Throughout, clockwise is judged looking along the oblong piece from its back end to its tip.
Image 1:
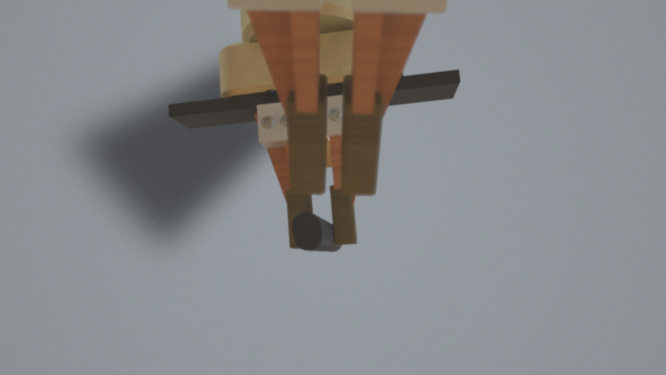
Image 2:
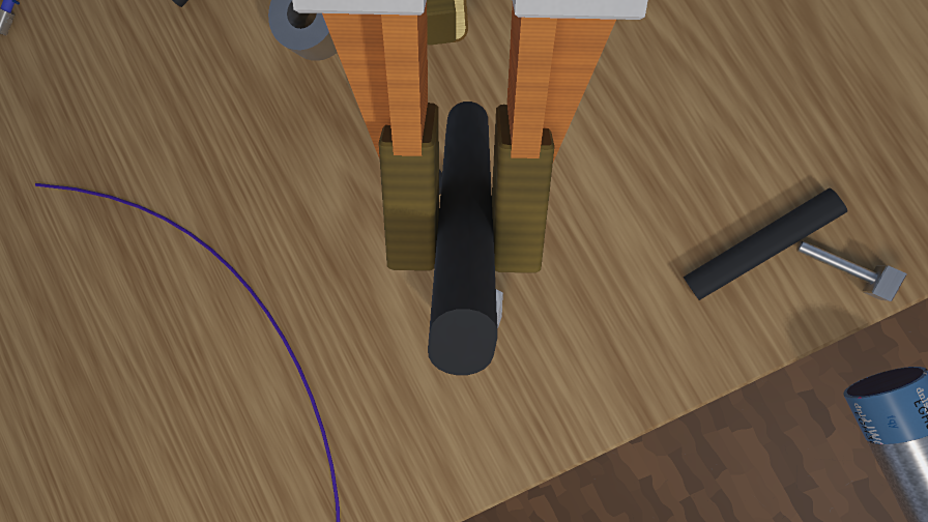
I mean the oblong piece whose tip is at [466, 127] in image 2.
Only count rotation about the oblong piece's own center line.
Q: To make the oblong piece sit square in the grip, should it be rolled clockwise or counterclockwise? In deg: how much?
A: counterclockwise, 6.2°
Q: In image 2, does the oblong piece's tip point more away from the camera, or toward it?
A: away
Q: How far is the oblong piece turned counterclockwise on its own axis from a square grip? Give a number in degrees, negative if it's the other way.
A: -6.2
